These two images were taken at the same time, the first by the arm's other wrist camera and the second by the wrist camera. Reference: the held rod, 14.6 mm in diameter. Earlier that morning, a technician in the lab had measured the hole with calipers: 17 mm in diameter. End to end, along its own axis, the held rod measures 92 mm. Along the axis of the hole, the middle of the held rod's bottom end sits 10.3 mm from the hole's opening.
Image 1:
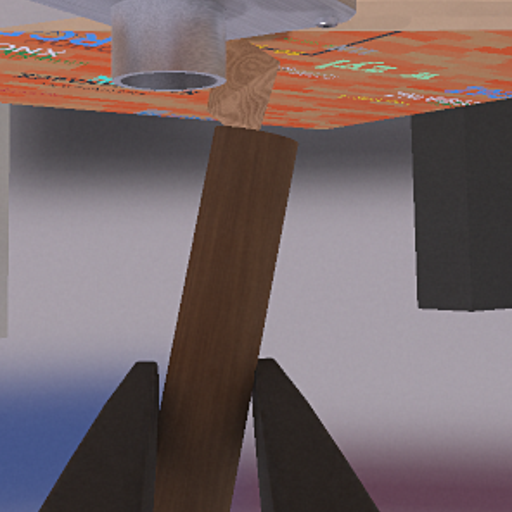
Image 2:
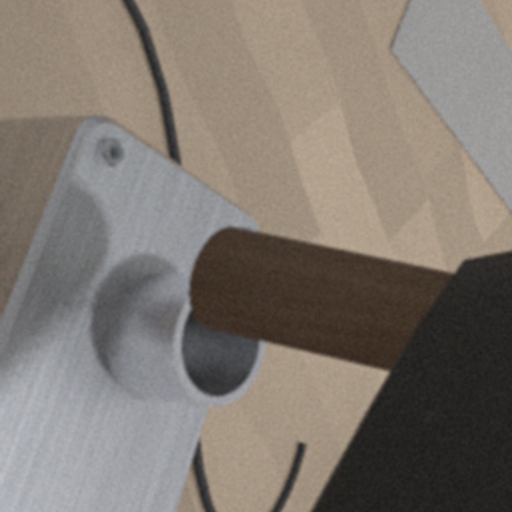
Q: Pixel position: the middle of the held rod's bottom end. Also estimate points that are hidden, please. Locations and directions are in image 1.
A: [256, 135]

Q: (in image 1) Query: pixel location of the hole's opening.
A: [169, 81]

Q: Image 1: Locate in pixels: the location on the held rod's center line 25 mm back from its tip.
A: [228, 280]

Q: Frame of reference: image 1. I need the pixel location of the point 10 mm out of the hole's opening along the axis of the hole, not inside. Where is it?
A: [169, 137]

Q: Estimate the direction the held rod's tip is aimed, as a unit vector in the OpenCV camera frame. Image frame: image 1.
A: [0.19, -0.98, 0.10]

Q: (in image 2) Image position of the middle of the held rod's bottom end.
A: [222, 277]

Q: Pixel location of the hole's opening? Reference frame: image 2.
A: [222, 340]

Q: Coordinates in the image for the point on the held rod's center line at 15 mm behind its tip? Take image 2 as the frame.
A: [317, 298]

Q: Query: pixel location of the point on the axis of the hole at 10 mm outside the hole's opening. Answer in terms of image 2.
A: [275, 343]

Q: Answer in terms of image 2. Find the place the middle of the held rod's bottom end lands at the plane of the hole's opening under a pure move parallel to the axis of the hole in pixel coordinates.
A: [165, 275]

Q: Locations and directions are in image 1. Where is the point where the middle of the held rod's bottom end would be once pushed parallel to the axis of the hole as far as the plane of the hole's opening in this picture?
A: [255, 76]

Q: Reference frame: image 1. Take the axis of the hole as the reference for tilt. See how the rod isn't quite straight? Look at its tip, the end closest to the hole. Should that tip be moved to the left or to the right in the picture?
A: Left

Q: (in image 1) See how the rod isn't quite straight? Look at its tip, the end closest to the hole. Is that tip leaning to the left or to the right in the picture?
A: Right

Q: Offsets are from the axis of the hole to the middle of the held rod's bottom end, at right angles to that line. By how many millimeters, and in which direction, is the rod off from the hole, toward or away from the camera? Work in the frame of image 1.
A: 4.1 mm toward the camera

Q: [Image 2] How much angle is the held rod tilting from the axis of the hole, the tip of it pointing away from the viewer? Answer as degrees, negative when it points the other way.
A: -8

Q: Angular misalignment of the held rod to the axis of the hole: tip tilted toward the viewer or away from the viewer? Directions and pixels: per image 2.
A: toward
